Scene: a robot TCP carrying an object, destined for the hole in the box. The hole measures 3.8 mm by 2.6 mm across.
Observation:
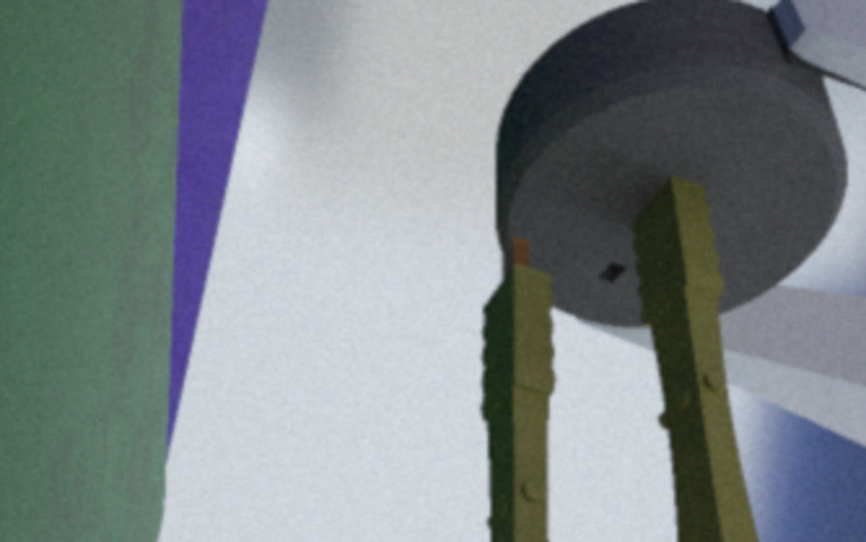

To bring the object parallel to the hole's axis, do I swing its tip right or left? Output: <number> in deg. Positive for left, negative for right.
0
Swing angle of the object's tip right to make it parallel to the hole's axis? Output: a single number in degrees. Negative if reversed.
0
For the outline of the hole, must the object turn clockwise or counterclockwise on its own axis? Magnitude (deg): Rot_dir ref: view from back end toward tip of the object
Can't tell exactly from this view: somewhere between 23° clockwise and 14° counterclockwise. I'd look again from closer, or from another side.
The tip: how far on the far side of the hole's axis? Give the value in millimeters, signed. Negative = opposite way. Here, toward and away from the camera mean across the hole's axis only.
-12
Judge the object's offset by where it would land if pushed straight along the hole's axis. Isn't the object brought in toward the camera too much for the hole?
Yes
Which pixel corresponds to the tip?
(515, 245)
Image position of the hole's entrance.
(611, 273)
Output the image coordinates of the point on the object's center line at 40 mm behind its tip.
(518, 504)
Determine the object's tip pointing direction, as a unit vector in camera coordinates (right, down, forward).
[0.03, -0.86, 0.51]
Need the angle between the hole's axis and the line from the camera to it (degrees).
47°
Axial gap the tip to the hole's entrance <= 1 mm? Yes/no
no
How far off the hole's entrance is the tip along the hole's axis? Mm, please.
4 mm
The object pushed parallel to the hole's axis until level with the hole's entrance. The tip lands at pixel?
(515, 224)
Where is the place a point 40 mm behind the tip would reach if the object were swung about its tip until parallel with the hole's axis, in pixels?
(520, 502)
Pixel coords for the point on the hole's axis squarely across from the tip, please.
(613, 294)
